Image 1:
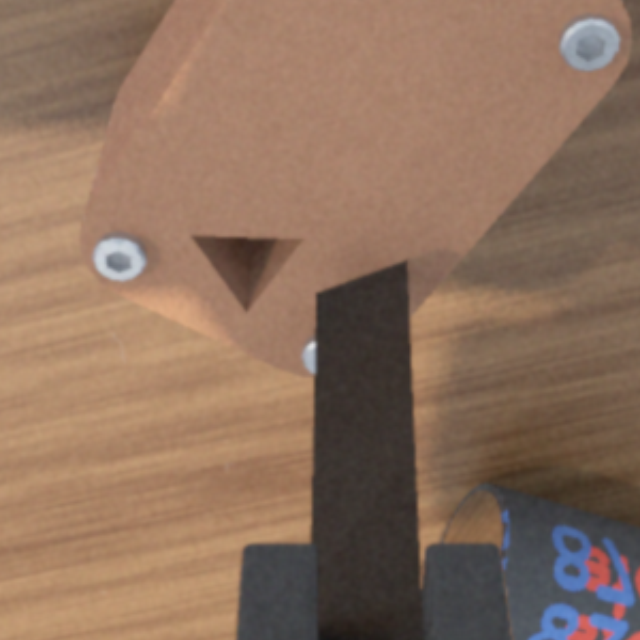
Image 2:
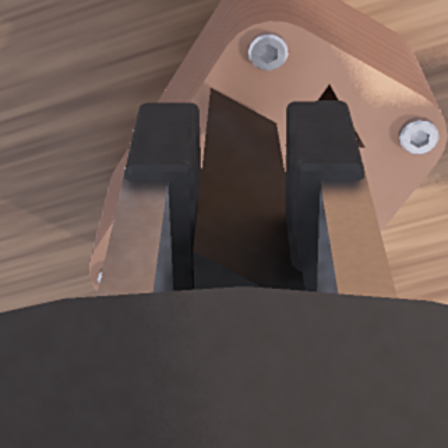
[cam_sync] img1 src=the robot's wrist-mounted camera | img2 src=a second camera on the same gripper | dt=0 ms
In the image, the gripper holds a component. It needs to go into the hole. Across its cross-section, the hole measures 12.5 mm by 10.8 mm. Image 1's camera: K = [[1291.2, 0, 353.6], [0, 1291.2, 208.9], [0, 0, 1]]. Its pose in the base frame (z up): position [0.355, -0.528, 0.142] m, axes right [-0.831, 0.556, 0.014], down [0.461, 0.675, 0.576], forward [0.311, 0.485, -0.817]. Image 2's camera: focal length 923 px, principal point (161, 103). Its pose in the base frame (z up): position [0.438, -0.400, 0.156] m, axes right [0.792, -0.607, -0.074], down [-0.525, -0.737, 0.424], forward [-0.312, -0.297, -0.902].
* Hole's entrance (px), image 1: (246, 263)
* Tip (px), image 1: (375, 293)
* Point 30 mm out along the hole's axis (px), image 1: (229, 460)
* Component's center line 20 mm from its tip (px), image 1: (378, 446)
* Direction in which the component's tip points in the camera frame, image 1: [0.00, -0.72, 0.69]
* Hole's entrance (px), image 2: (326, 126)
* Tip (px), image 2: (232, 123)
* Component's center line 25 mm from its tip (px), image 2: (232, 175)
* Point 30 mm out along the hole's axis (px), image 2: (347, 233)
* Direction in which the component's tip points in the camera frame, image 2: [0.08, -0.24, 0.97]
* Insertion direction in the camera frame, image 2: [0.07, -0.42, 0.90]
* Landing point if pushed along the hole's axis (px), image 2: (233, 115)
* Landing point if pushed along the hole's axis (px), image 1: (374, 277)

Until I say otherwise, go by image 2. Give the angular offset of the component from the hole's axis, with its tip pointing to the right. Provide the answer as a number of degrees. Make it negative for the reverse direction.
-1

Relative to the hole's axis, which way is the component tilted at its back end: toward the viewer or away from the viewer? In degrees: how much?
11 deg toward

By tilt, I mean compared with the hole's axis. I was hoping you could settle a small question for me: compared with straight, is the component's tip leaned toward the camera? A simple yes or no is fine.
No

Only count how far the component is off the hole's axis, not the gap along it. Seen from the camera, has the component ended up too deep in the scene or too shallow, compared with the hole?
Too shallow

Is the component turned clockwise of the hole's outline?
No.

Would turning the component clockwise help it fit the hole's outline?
Yes.

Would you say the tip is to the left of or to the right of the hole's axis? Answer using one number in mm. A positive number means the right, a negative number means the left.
-14.1
